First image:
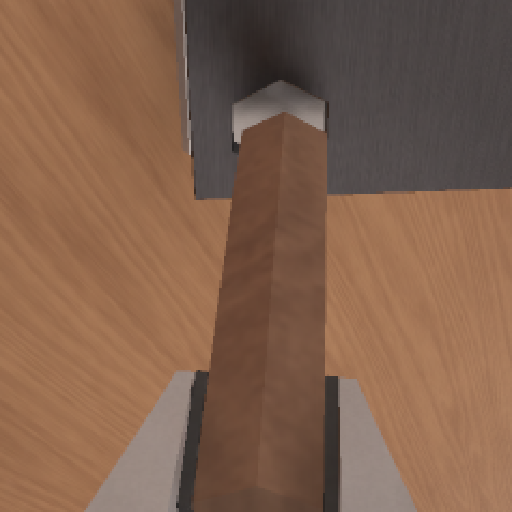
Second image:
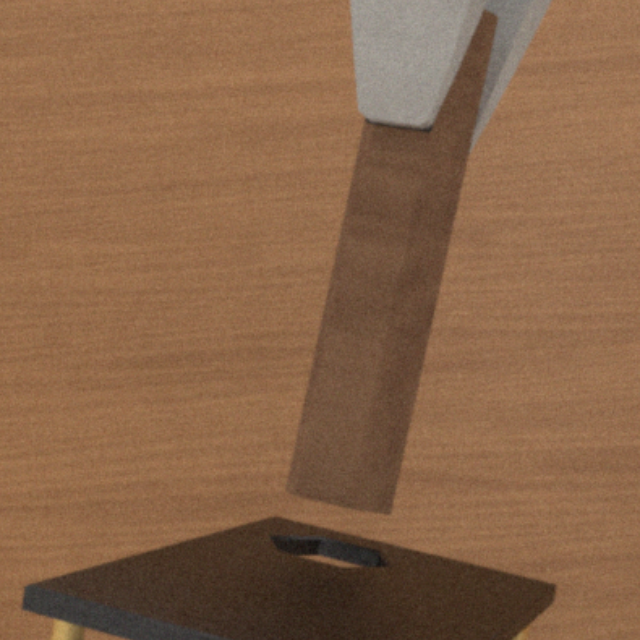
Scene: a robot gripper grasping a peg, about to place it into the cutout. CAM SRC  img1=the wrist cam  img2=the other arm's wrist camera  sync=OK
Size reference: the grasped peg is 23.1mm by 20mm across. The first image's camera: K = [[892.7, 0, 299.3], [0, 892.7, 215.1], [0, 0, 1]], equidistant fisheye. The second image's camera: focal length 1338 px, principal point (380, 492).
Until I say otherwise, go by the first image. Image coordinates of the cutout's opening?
(280, 127)
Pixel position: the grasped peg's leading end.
(284, 151)
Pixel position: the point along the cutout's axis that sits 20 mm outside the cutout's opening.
(286, 175)
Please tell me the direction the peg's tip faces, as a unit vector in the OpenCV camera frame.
[0.03, -0.63, 0.77]
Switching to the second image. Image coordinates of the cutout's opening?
(331, 550)
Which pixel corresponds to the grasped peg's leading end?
(337, 503)
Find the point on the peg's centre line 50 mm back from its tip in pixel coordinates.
(389, 260)
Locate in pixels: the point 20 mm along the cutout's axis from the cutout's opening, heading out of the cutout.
(348, 455)
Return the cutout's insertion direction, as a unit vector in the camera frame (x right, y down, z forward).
[-0.18, 0.97, 0.15]
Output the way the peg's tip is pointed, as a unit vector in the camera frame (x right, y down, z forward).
[-0.21, 0.98, 0.04]
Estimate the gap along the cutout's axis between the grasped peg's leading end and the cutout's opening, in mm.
9.9 mm
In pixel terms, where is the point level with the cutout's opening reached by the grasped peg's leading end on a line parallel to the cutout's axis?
(328, 550)
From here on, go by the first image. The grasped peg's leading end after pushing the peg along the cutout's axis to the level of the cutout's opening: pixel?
(281, 128)
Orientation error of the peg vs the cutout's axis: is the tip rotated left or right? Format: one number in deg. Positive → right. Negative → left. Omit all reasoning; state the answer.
7
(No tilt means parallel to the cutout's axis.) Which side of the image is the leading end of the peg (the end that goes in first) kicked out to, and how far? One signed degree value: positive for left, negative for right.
-7°
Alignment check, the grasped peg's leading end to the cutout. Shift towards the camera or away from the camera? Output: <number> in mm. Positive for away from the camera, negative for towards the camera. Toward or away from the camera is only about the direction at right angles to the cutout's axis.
-0.5
